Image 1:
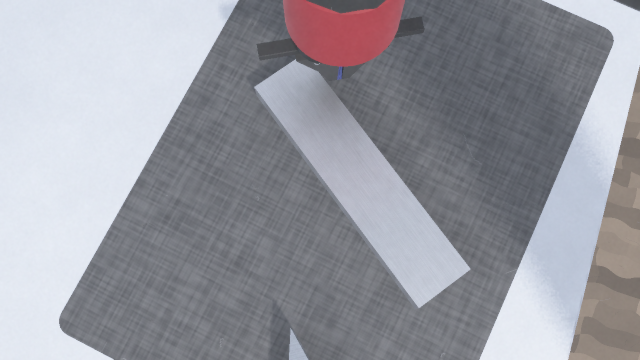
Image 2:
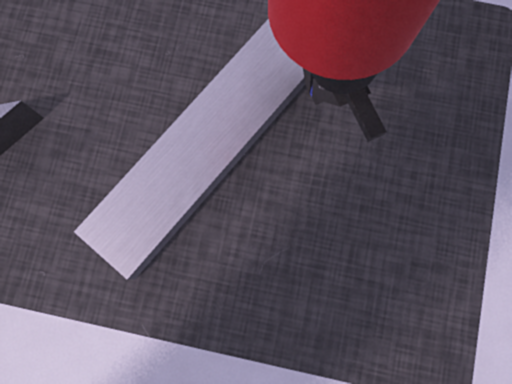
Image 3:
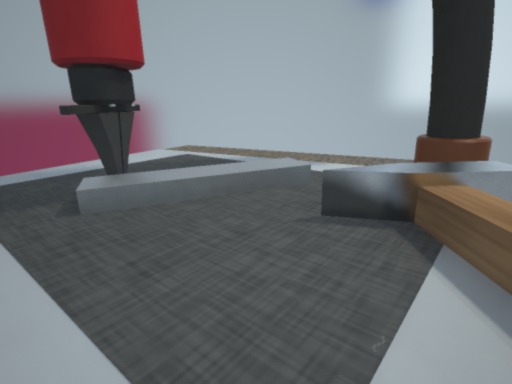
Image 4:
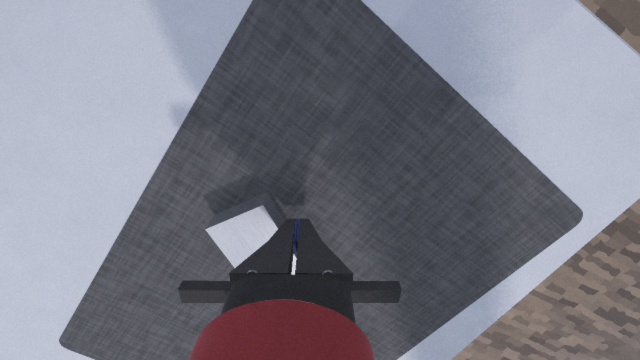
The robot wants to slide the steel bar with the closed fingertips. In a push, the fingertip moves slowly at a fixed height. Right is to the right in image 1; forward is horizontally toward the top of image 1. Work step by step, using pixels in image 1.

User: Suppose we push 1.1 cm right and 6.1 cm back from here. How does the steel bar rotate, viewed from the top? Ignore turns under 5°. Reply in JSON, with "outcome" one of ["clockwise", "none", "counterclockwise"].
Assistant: Center of mass: (358, 178)
Path: (338, 74) to (354, 158)
The line of the push goes through the center of mass.
The fingertip meets that side 64° from head-on, so it slides along it, and the force ends up right of the center of mass.
That turns it counterclockwise.
Answer: {"outcome": "counterclockwise"}
